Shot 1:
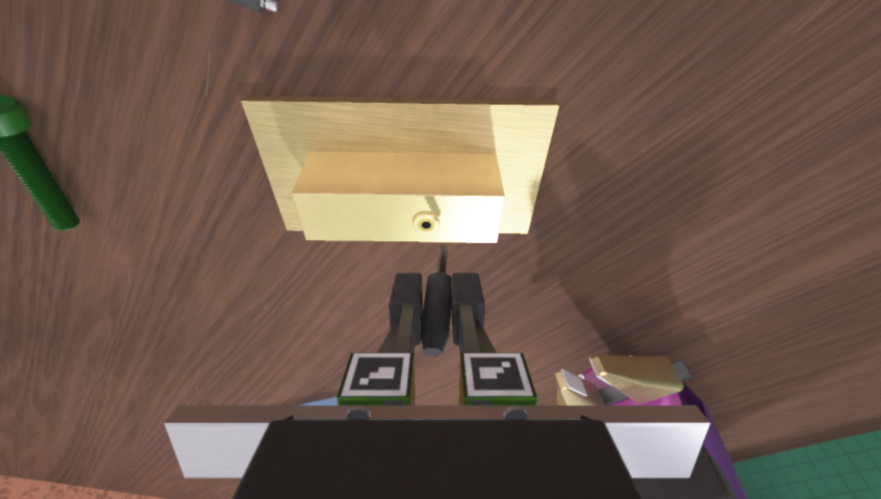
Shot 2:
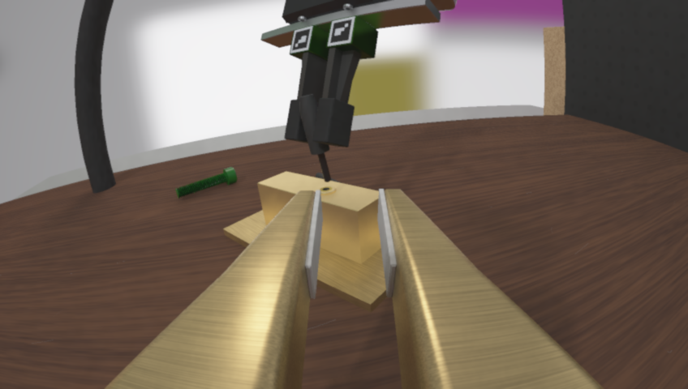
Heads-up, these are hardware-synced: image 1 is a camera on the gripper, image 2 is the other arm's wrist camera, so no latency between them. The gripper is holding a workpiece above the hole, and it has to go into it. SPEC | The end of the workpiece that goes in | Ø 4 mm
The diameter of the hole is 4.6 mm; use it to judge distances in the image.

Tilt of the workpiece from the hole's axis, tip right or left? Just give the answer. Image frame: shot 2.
Right
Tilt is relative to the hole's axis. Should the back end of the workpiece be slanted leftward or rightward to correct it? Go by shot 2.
It should be slanted rightward.
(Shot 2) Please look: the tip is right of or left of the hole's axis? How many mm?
Right, 1.7 mm
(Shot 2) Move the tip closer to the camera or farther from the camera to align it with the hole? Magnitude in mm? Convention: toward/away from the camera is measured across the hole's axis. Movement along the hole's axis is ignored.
Farther, 9.0 mm
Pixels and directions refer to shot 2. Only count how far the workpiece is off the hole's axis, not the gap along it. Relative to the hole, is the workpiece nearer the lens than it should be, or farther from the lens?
Nearer
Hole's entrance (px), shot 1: (426, 225)
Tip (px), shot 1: (443, 246)
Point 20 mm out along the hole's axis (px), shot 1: (425, 258)
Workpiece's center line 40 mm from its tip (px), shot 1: (435, 328)
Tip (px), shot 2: (328, 181)
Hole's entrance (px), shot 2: (325, 189)
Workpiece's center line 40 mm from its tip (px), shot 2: (310, 112)
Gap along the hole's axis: 8.0 mm
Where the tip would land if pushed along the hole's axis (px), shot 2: (329, 194)
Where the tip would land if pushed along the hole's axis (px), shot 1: (443, 233)
